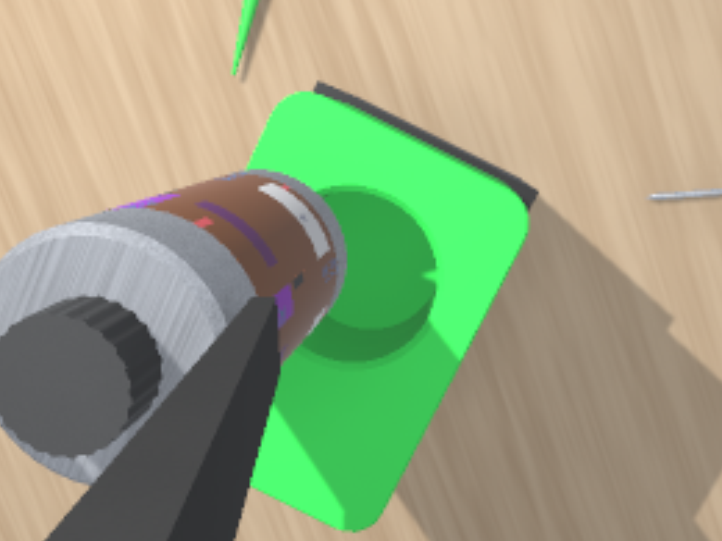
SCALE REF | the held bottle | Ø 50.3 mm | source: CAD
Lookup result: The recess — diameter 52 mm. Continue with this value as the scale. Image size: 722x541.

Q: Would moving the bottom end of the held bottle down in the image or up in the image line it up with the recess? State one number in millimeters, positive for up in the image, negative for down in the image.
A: -7.8
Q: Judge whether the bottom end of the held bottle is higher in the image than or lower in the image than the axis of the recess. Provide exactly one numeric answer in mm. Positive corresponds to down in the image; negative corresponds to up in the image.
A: -7.8
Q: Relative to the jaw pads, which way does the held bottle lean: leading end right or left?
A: Right
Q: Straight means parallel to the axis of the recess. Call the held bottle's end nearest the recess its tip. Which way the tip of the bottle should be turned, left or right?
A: It should be turned to the left.
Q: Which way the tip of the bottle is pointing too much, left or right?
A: It points too much to the right.
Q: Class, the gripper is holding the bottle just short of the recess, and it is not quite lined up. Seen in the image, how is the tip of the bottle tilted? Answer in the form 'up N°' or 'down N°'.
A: up 4°
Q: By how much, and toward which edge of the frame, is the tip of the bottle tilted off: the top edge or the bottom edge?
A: 4° toward the top edge
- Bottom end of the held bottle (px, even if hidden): (263, 254)
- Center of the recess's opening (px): (350, 279)
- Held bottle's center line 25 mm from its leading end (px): (234, 273)
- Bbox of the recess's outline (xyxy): [263, 191, 437, 363]
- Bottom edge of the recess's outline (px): (350, 364)
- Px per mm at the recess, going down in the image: 3.3
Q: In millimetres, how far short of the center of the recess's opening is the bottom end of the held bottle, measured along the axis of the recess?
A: Unclear when looking along the axis: about 0 to 14 mm. A side view would help.
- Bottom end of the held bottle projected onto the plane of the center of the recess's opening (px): (268, 252)
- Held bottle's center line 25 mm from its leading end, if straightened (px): (240, 267)
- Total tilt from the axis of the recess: 5°
